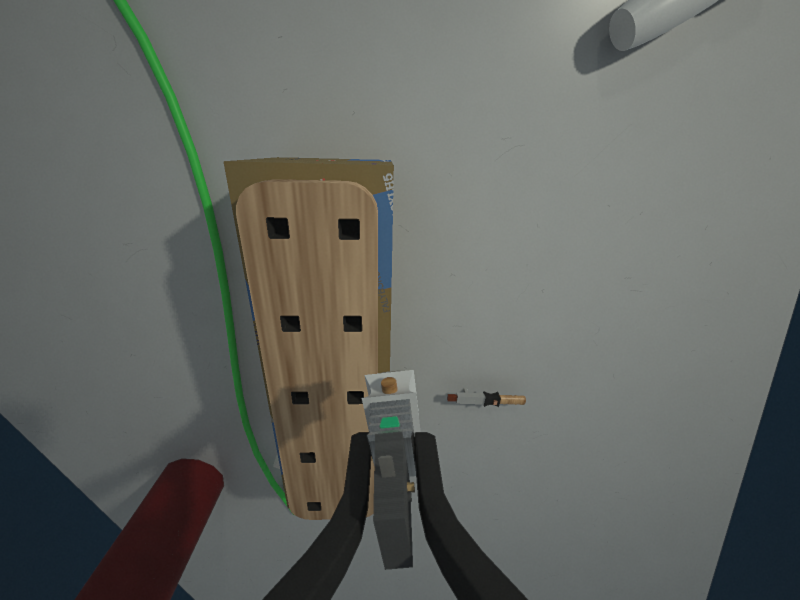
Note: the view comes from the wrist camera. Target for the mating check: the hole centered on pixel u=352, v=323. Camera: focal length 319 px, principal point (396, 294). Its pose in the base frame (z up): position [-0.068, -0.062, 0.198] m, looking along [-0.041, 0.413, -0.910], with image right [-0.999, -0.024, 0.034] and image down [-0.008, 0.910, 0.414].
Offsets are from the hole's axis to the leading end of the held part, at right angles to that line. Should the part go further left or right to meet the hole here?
left
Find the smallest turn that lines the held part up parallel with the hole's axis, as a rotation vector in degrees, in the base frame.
[0, -1, 0]
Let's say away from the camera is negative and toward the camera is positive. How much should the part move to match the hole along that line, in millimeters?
+5.0 mm
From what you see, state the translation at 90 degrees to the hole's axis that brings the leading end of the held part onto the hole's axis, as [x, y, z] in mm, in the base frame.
[16.7, -6.1, 0.0]
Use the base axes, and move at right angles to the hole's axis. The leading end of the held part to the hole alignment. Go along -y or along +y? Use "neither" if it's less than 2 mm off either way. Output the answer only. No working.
-y
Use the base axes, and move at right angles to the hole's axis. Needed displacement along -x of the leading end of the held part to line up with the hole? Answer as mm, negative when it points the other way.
-16.7
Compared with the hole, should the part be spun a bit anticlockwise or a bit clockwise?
clockwise
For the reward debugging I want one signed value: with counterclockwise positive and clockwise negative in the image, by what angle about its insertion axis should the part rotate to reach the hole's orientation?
-8°
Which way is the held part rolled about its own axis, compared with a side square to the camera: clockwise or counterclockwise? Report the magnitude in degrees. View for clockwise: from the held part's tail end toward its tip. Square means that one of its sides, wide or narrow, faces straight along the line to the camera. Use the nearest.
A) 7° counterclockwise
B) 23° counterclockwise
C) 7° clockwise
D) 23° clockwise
A
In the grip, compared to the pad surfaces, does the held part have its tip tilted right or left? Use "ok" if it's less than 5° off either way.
ok
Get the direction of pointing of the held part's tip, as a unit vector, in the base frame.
[-0.02, 0.00, -1.00]
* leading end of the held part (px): (392, 379)
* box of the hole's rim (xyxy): [343, 315, 362, 331]
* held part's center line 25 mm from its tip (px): (393, 436)
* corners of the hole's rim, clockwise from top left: (343, 315), (361, 315), (362, 331), (343, 331)
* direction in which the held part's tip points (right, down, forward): [-0.02, -0.41, 0.91]
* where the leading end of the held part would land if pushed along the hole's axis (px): (391, 336)
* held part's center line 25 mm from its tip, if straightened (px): (394, 436)
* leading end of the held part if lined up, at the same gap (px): (345, 365)
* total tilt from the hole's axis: 1°
